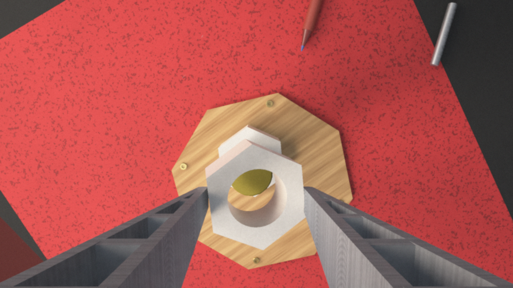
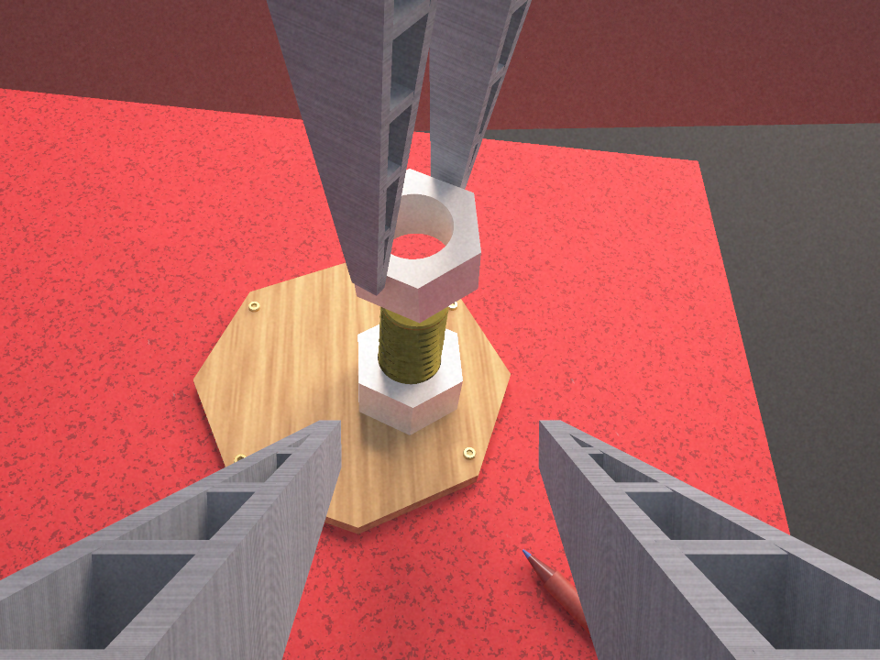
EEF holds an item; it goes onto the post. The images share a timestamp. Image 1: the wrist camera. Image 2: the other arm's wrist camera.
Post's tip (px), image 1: [250, 174]
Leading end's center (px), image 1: [249, 185]
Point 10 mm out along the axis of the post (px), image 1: [250, 179]
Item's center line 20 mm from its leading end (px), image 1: [257, 198]
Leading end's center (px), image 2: [415, 263]
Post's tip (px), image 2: [415, 301]
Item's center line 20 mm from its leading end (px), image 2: [413, 226]
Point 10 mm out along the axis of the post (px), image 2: [416, 282]
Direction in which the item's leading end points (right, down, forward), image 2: [0.00, 0.48, 0.88]
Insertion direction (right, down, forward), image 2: [-0.09, 0.60, 0.79]
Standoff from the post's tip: 18 mm
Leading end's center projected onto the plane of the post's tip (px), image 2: [412, 300]
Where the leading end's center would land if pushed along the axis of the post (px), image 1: [250, 176]

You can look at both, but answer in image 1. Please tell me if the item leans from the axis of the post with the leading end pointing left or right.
Left

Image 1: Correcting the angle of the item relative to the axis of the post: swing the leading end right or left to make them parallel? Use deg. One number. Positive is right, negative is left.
9.9

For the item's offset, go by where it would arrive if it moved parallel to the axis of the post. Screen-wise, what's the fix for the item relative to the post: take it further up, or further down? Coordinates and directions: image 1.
Take it further up on the screen.

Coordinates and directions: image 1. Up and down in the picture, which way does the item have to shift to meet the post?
Up
